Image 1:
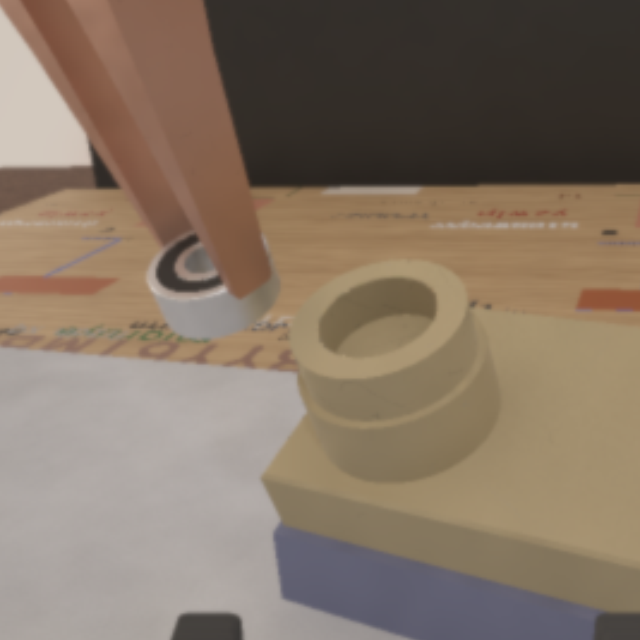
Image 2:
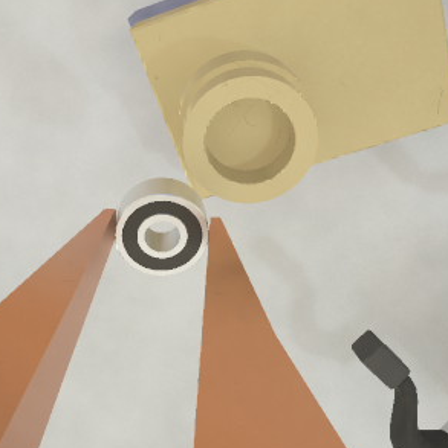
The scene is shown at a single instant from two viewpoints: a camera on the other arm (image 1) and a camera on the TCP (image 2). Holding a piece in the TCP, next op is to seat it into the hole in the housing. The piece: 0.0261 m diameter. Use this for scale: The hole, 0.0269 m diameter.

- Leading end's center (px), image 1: x=223, y=298
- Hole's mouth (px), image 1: x=377, y=314
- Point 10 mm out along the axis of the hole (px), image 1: x=365, y=278
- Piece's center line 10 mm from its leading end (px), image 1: x=208, y=263
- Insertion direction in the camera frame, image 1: [0.23, 0.78, 0.58]
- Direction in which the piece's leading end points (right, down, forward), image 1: [0.18, 0.76, 0.63]
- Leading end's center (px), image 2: x=161, y=218
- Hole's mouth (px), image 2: x=250, y=143
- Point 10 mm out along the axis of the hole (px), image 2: x=253, y=155
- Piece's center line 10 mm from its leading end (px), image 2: x=162, y=234
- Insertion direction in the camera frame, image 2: [0.00, -0.41, 0.91]
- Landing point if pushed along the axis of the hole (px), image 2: x=163, y=204
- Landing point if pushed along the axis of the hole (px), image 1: x=237, y=330

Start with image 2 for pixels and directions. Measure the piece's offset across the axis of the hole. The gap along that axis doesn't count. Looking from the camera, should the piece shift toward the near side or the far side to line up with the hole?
Near side

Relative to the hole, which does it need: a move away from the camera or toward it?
toward

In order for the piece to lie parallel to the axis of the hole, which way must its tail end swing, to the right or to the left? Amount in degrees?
Left, 4 degrees

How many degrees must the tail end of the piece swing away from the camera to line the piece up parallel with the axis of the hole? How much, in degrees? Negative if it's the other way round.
0

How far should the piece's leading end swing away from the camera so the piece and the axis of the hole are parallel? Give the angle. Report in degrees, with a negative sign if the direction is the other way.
0
